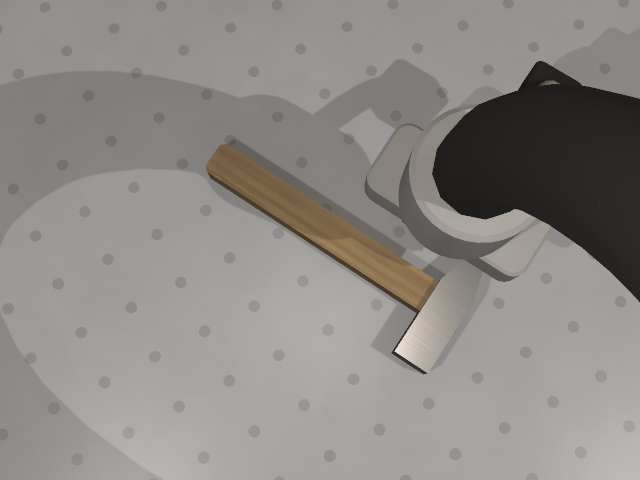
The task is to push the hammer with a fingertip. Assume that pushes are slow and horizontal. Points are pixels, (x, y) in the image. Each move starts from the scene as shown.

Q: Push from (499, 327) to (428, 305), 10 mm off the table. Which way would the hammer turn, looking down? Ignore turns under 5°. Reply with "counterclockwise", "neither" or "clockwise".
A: neither

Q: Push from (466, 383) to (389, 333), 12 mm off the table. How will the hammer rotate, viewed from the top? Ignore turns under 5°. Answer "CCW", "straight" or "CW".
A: CW

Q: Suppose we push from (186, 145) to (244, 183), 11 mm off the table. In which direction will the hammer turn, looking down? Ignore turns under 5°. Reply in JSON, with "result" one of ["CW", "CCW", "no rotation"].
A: {"result": "no rotation"}

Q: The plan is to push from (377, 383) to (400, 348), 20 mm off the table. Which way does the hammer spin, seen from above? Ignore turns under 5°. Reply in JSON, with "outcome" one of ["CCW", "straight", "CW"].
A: {"outcome": "straight"}

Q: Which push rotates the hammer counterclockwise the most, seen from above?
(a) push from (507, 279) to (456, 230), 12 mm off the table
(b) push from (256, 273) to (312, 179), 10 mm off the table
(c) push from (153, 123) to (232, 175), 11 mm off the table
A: (a)

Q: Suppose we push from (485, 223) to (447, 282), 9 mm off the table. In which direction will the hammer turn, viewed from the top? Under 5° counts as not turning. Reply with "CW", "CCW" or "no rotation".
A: CW

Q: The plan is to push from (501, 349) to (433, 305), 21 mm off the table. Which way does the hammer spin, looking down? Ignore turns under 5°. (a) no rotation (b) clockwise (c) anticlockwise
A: a
